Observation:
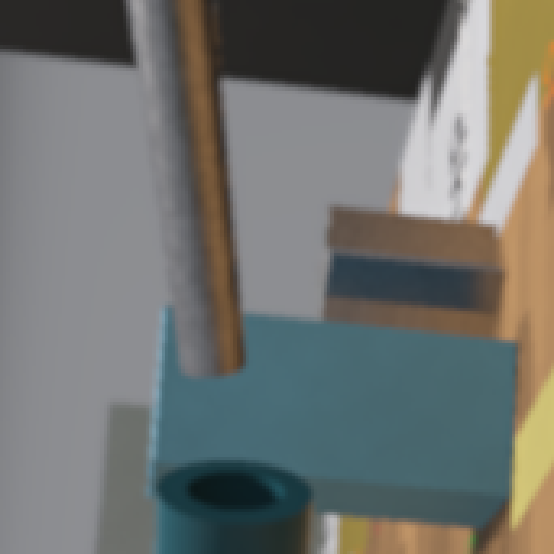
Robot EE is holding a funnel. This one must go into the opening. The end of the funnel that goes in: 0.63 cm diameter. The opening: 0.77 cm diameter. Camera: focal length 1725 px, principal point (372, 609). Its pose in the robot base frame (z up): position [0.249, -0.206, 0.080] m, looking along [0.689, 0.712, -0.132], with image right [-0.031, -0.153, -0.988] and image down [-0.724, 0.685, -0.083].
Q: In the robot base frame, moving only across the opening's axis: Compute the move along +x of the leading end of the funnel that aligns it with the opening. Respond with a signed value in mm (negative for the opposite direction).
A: -0.4

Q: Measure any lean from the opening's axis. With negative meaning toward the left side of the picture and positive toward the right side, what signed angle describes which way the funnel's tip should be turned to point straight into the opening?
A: -8.2°

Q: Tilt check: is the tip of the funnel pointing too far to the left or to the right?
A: right

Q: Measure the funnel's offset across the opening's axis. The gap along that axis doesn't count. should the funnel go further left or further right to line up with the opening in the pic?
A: further right

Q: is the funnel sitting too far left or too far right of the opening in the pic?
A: too far left

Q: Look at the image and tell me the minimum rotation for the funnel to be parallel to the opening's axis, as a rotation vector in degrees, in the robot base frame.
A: [8, 3, 0]

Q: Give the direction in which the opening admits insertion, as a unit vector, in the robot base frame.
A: [-0.32, 0.95, -0.06]
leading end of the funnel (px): (214, 366)
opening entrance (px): (234, 490)
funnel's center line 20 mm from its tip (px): (183, 101)
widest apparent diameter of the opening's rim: 97 px
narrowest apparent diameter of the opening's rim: 39 px
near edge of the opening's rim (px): (234, 510)
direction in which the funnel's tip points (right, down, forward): [0.07, 0.88, 0.47]
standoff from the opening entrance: 10.2 mm
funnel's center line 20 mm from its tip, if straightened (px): (223, 100)
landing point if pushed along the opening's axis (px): (210, 487)
